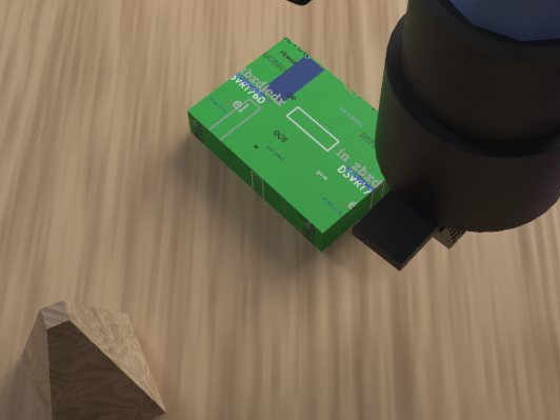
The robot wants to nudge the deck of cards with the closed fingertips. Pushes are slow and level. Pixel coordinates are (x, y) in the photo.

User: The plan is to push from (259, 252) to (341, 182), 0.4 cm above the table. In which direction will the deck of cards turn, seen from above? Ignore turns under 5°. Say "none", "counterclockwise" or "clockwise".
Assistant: counterclockwise
